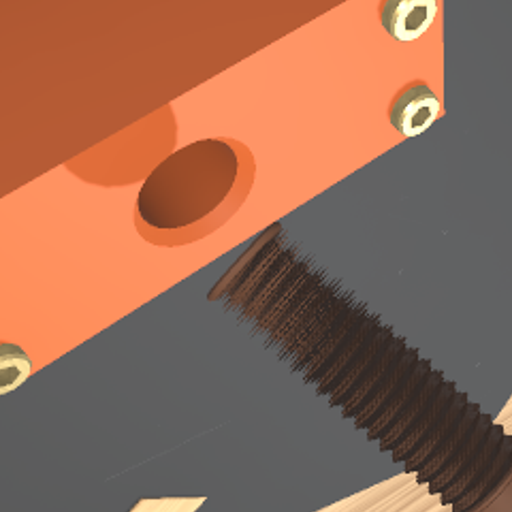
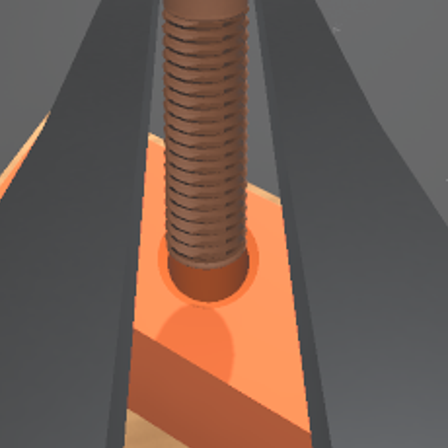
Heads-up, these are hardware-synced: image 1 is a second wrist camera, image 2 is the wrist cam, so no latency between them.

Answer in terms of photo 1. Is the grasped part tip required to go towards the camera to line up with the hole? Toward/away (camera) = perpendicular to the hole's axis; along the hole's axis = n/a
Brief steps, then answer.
Photo 1: leading end at (241, 258), hole at (196, 193)
Photo 2: leading end at (205, 245), hole at (208, 256)
Let g be the gap along the axis, d the offset away from photo 1's camera, and s the offset to the right in photo 1
s ≈ -0.9 mm
In photo 1 it looks 7.9 mm out along the axis: 0.81 g + 0.58 d = 7.9
In photo 2 it looks 1.5 mm out along the axis: 0.4 g + 0.87 d + 0.29 s = 1.5
Solving: g = 12.4 mm, d = -3.7 mm
=> no

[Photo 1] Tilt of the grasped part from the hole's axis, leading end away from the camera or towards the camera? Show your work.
If it were straight, the grasped part would be seen about 58° from end-on
It's seen about 87° from end-on
Its rear end leans 87 - 58 = 29° away from the camera, so its leading end points towards the camera
=> towards

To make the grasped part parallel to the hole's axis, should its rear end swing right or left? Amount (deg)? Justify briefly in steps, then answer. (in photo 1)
Leading end at (241, 258)
30 mm back along its center line: (442, 438)
If it were straight, that would be at (411, 457)
The difference has a component of 37.3 px right
At about 9.12 px/mm, that's 37.3 / 9.12 = 4.1 mm
Its rear end leans asin(4.1 / 30) = 8° that way, so its leading end points left
=> left, 8°
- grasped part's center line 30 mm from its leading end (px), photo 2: (205, 55)
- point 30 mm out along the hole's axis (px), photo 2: (205, 160)
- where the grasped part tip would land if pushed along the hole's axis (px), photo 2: (207, 280)
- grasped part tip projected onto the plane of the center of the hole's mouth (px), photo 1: (176, 183)
